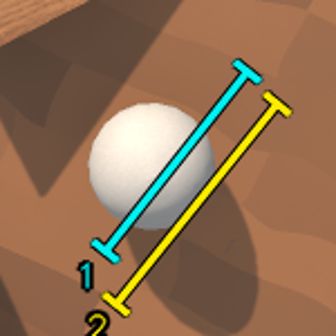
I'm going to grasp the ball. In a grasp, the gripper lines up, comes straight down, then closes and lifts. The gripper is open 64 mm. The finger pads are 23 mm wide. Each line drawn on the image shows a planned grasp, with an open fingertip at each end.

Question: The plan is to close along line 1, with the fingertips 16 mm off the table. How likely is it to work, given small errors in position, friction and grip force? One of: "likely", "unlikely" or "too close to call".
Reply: likely
